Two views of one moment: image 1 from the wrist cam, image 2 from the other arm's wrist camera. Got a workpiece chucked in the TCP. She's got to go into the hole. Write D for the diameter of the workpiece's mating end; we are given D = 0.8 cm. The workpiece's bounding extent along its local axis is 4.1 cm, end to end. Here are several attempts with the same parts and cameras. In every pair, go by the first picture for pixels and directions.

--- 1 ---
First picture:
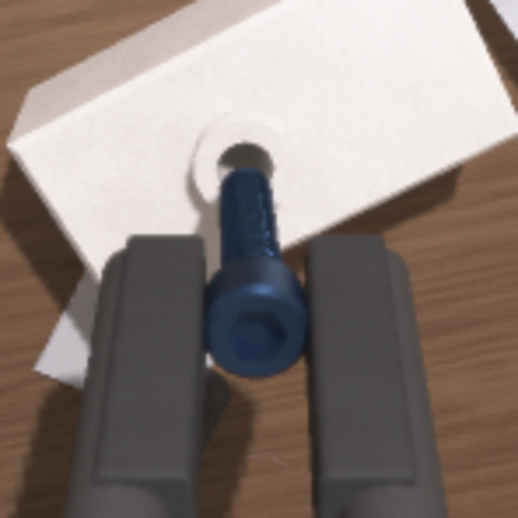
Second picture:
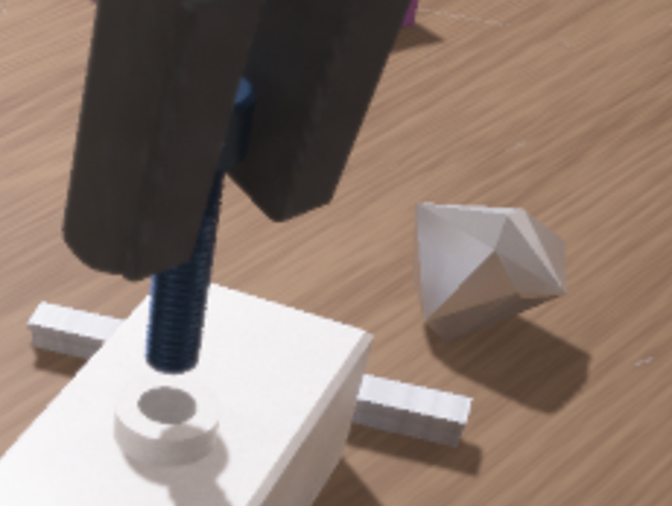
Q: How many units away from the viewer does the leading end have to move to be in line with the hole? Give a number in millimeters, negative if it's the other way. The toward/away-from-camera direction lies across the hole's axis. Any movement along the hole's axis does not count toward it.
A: 0.1

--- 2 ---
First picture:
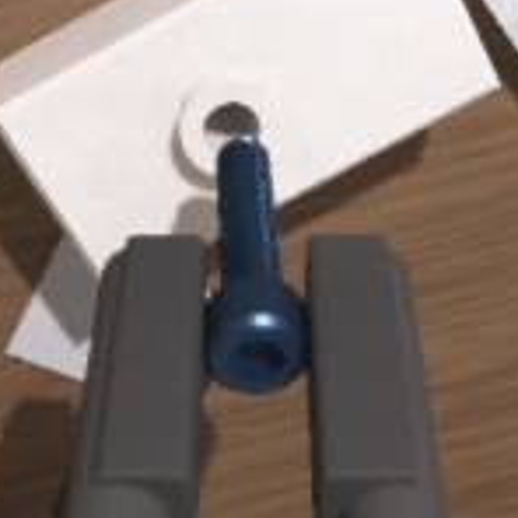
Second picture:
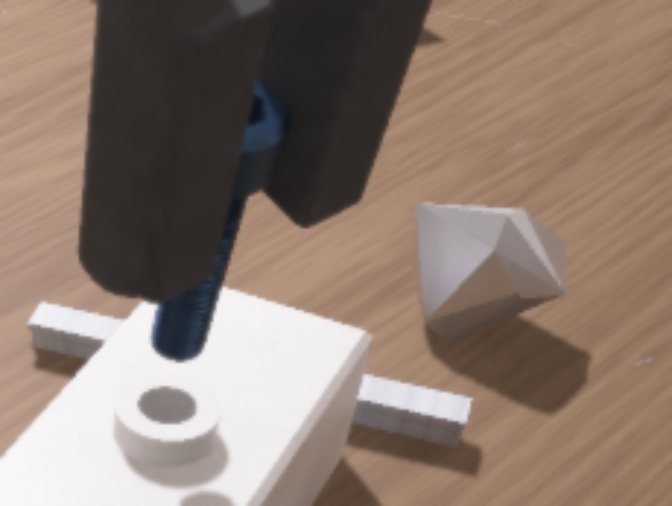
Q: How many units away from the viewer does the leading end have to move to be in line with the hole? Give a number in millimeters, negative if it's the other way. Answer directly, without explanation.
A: -0.3
